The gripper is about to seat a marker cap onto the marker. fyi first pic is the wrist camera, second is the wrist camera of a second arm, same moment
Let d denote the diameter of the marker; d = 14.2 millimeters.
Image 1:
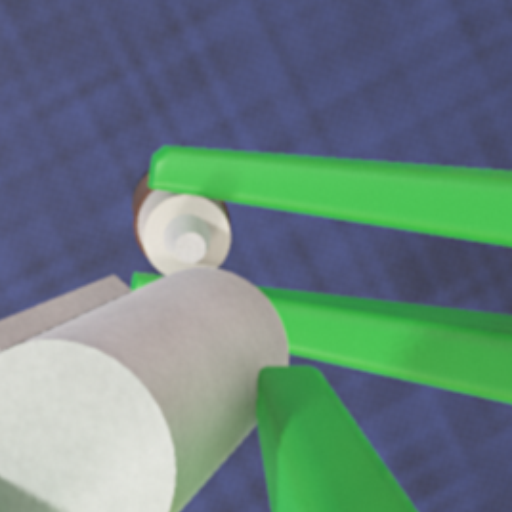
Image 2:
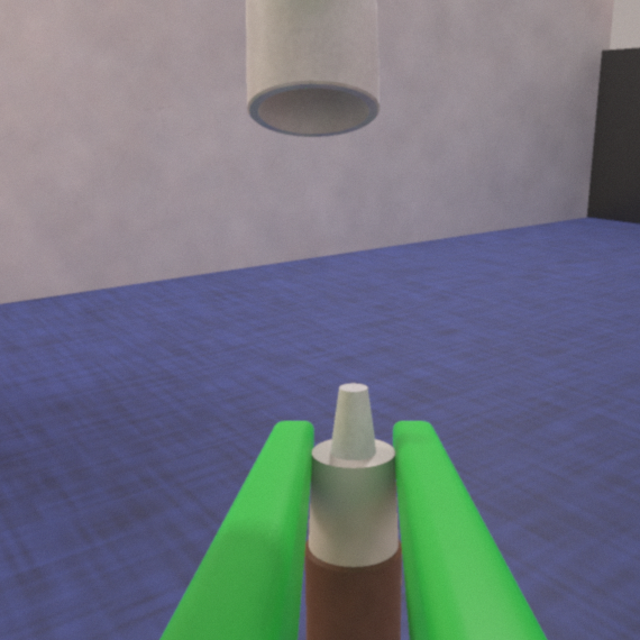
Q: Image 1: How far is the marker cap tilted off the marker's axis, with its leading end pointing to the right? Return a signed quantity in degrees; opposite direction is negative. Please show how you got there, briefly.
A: Leading end at (205, 351)
30 mm back along its center line: (114, 418)
If it were straight, that would be at (227, 432)
The difference has a component of 112.8 px to the left
At about 11.82 px/mm, that's 112.8 / 11.82 = 9.5 mm
Its tail end leans asin(9.5 / 30) = 18° that way, so its leading end points to the right
Final answer: 18
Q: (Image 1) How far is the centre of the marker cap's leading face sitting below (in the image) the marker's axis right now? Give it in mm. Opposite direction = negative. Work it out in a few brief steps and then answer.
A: Leading end at (205, 351), marker at (190, 247)
Gap along the axis ≈ 39.9 mm
Pushed straight on, it lands at (187, 286)
Its miss has a component of 38.9 px toward the bottom of the picture
Scale that way ≈ 7.07 px/mm
Offset = 38.9 / 7.07 = 5.5 mm
Final answer: 5.5
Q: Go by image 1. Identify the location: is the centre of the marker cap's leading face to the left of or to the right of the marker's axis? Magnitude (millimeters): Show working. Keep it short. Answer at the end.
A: Leading end at (205, 351), marker at (190, 247)
Gap along the axis ≈ 39.9 mm
Pushed straight on, it lands at (187, 286)
Its miss has a component of 3.0 px to the left
Scale that way ≈ 7.15 px/mm
Offset = 3.0 / 7.15 = 0.4 mm
Final answer: 0.4 mm left
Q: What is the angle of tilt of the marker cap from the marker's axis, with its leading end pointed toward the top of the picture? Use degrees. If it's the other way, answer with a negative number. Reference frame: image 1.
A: -1
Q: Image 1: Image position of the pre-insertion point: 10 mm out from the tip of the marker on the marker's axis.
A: (194, 258)
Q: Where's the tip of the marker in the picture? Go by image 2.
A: (353, 387)
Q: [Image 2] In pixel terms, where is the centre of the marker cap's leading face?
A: (313, 112)
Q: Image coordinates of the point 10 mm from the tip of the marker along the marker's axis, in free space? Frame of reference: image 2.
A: (353, 322)
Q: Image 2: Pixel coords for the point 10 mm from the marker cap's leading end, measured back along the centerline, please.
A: (312, 44)
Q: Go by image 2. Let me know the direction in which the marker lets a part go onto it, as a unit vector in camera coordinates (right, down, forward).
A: [0.00, 0.98, 0.22]
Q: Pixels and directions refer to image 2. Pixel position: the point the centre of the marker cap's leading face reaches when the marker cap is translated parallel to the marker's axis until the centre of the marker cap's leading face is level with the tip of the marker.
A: (317, 388)
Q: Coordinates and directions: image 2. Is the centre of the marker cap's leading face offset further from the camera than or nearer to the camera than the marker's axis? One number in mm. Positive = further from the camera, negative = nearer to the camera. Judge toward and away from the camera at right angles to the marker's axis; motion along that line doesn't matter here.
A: -0.3
